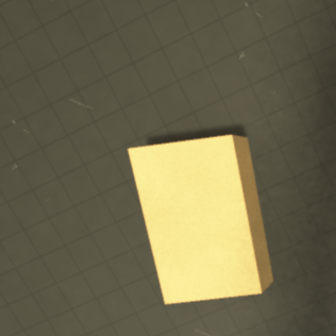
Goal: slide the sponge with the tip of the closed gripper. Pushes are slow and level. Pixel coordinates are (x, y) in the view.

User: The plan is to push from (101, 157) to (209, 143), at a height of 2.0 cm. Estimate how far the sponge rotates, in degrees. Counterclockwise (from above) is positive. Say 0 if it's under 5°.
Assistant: -37
